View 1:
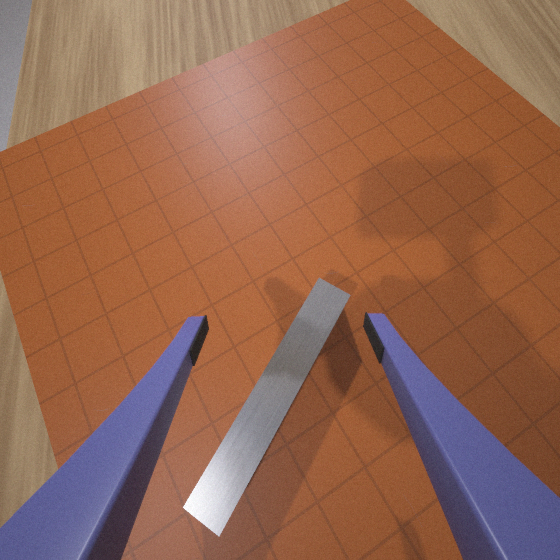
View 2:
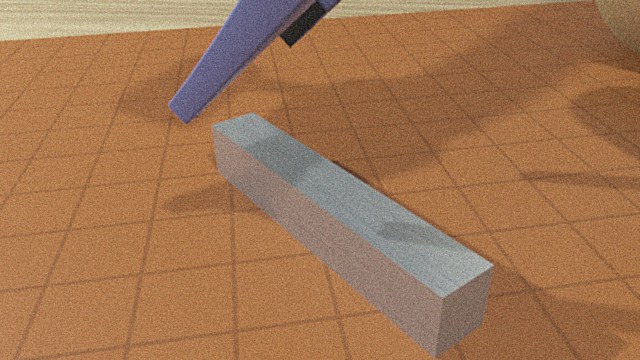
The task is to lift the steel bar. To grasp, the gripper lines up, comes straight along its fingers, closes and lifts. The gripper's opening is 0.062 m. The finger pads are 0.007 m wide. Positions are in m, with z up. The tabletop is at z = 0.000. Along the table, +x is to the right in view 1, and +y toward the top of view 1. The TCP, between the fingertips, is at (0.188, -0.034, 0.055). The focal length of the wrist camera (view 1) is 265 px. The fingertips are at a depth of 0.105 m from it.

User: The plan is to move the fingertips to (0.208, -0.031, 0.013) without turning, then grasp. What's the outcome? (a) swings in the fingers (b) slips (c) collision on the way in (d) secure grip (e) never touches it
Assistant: a

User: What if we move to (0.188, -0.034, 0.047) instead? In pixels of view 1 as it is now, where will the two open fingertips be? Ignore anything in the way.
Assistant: (213, 324) and (358, 322)

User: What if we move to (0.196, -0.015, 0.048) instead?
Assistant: (232, 281) and (373, 279)

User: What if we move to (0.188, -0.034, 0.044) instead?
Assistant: (214, 325) and (357, 323)

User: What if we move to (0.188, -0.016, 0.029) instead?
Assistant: (225, 293) and (346, 291)
